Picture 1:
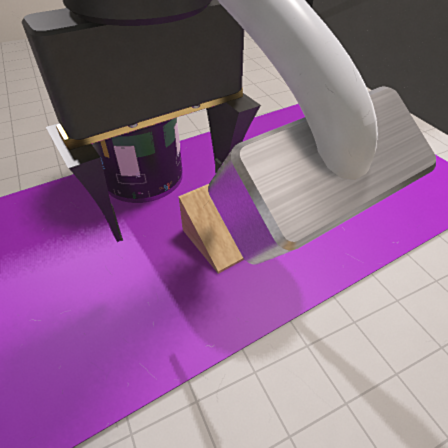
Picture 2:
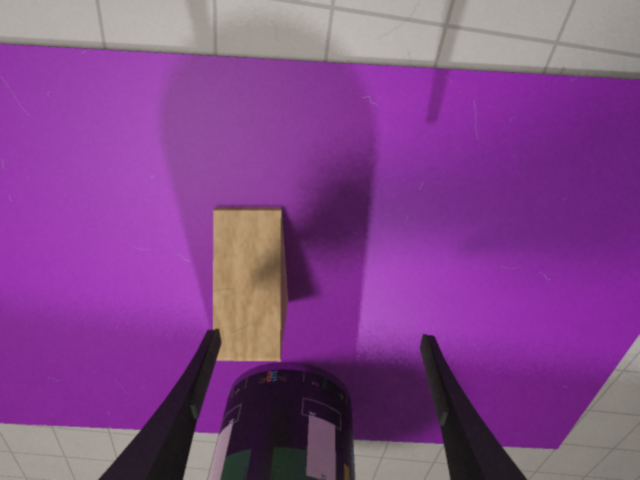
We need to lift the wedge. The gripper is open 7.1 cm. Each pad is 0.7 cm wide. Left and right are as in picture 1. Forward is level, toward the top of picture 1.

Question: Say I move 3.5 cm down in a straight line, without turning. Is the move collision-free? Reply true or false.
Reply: false
